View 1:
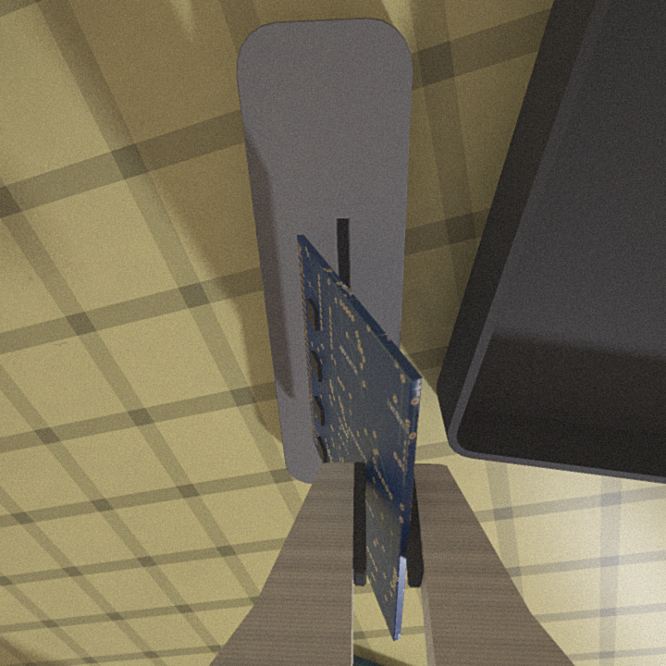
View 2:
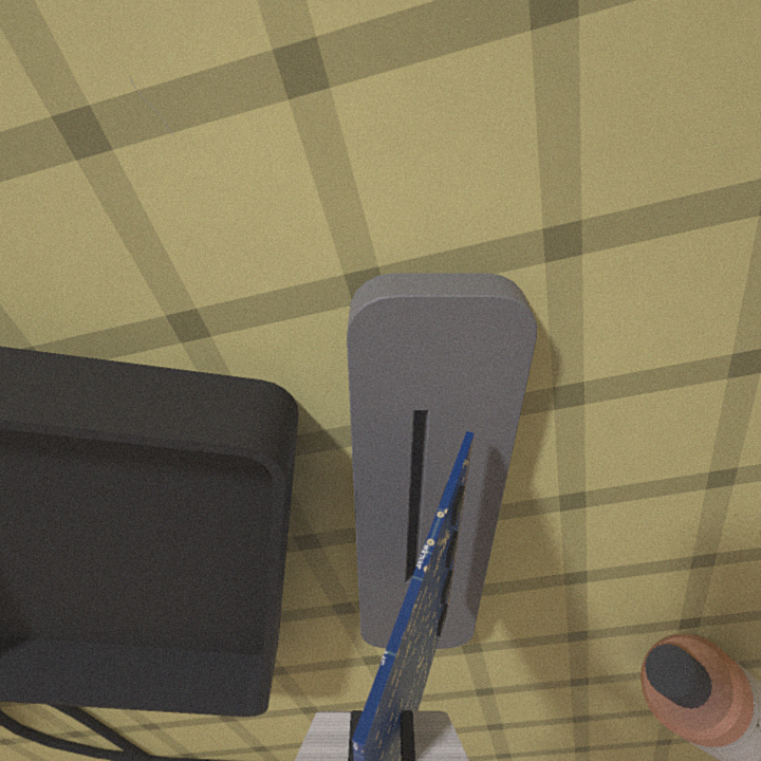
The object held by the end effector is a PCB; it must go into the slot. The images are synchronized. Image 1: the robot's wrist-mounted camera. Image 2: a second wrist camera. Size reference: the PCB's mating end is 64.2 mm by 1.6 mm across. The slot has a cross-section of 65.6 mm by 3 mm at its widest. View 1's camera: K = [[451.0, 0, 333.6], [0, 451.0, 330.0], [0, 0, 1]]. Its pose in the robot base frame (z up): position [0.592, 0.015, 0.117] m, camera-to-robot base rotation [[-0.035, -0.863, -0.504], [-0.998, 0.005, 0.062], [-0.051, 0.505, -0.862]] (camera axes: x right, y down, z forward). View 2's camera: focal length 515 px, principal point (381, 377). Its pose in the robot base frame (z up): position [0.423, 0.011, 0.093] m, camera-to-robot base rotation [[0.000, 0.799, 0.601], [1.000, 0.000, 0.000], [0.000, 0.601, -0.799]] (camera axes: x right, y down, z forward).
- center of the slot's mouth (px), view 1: (345, 335)
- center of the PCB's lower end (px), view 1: (308, 350)
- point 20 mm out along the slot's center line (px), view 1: (342, 378)
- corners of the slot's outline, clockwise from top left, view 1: (335, 218), (348, 218), (352, 424), (342, 424)
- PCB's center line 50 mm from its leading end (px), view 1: (383, 497)
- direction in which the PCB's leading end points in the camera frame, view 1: [-0.31, -0.48, 0.82]
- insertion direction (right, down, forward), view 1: [0.05, -0.51, 0.86]
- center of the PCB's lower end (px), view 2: (456, 530)
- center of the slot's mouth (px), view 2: (415, 510)
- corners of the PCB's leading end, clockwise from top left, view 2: (466, 434), (473, 436), (449, 602), (444, 600)
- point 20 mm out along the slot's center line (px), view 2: (420, 583)
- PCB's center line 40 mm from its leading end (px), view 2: (402, 700)
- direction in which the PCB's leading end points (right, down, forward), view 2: [0.36, -0.55, 0.75]
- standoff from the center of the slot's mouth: 7 mm
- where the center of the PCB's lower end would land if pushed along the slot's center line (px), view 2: (453, 508)
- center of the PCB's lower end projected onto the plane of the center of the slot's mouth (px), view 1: (311, 337)
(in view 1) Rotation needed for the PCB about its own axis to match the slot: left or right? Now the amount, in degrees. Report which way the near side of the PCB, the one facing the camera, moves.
0°
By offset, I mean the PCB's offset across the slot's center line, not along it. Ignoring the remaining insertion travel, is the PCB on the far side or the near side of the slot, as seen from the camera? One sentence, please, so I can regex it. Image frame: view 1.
It is on the far side.
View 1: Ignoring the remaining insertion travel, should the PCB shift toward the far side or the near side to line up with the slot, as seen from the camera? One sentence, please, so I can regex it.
It should shift toward the near side.
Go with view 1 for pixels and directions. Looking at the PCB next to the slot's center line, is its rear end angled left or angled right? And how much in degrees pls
right, 21°
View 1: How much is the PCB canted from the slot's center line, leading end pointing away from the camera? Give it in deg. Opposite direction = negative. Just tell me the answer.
2
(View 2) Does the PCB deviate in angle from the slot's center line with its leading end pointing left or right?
right
